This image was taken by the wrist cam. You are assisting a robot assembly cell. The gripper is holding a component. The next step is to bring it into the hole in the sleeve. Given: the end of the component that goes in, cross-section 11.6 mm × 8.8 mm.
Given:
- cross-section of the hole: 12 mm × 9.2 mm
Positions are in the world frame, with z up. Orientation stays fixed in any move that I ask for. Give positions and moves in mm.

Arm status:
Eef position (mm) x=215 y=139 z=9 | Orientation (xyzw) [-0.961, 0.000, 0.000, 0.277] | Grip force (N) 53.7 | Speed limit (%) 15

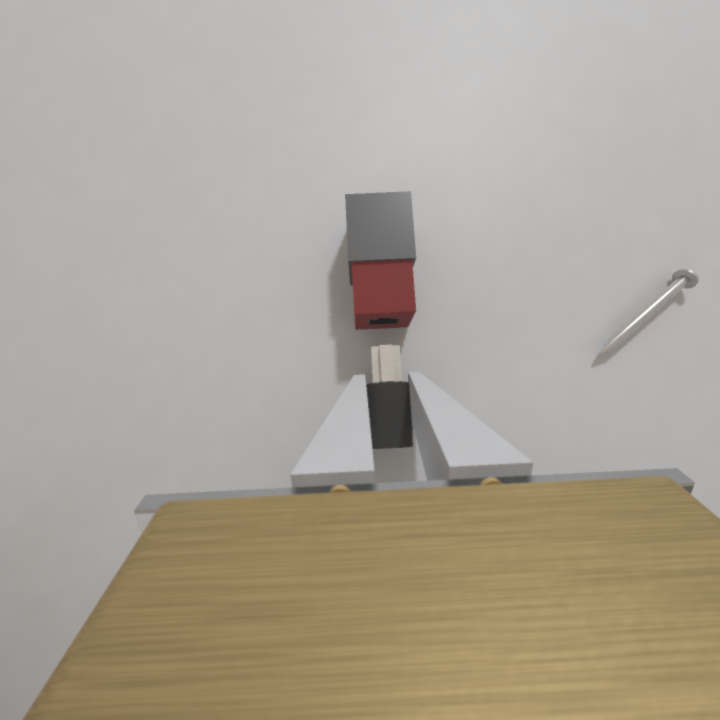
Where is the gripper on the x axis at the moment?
215
